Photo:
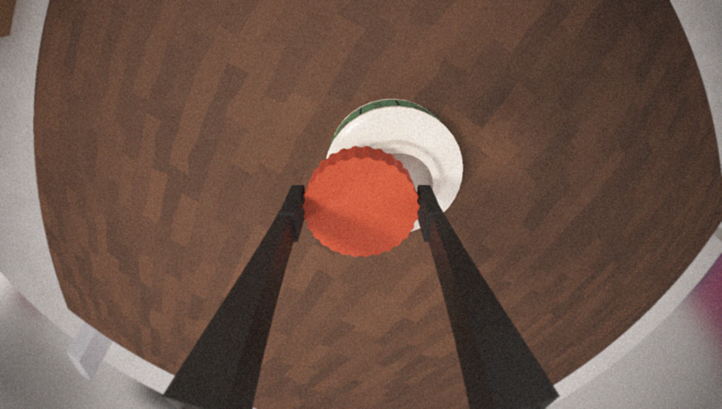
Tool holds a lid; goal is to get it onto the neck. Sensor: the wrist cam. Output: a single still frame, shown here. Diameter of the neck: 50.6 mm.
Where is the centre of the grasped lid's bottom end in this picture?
(360, 196)

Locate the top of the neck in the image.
(397, 187)

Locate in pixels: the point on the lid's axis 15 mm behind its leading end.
(360, 211)

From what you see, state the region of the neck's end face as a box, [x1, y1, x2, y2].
[355, 147, 439, 222]

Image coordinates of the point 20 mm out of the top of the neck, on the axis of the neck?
(401, 205)

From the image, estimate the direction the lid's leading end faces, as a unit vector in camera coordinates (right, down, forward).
[0.00, -0.51, 0.86]

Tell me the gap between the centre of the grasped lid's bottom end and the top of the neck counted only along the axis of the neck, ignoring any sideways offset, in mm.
10.0 mm

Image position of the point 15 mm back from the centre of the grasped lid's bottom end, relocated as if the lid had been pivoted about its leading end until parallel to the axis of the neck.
(360, 211)

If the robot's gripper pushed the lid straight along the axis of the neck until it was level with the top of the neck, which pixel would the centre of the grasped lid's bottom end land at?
(361, 187)

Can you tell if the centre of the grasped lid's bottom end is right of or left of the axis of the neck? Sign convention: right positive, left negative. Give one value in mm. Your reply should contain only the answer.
-20.6

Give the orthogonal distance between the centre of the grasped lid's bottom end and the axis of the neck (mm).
20.8 mm
